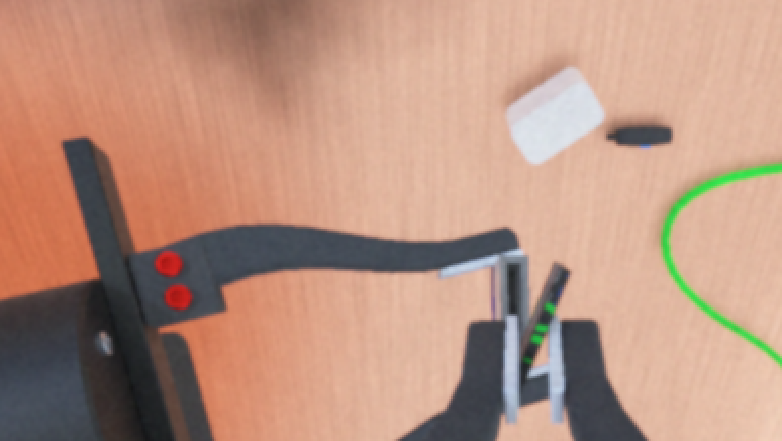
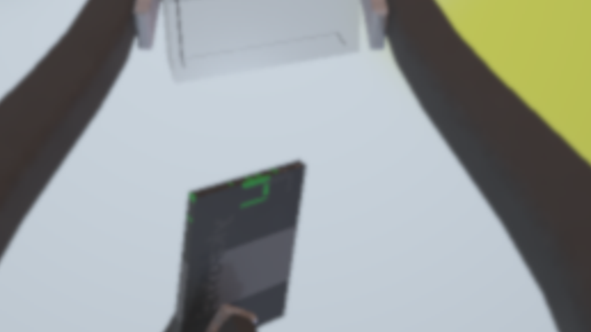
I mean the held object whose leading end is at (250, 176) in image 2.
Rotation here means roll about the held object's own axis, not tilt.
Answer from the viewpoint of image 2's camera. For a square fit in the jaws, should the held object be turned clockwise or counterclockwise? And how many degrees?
Clockwise, 23°
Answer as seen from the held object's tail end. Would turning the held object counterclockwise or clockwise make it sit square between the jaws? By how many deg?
Counterclockwise, 23°
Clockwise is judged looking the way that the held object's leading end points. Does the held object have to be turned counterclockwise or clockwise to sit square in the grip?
Counterclockwise
